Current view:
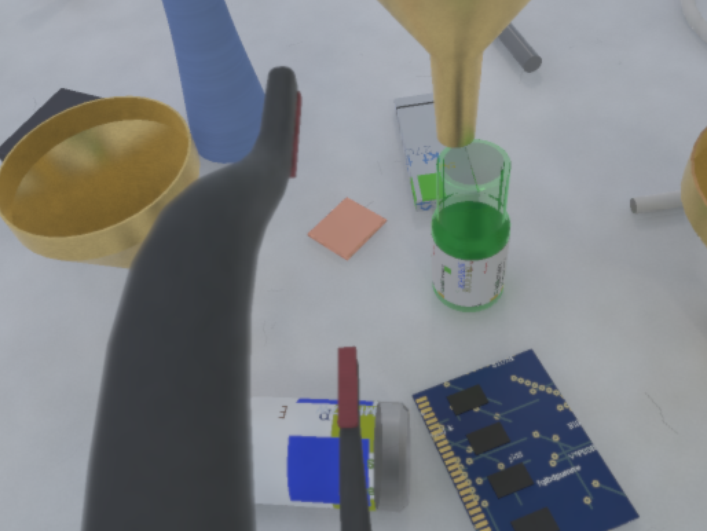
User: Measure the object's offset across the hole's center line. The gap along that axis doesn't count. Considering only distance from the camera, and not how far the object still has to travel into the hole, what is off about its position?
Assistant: It is too far from the camera

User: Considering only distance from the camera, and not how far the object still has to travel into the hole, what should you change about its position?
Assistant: Move it closer to the camera

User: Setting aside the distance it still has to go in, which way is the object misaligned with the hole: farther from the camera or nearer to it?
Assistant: Farther

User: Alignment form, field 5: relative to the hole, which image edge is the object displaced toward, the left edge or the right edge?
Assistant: Left edge

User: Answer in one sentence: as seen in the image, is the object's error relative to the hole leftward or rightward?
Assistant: Its error is leftward.
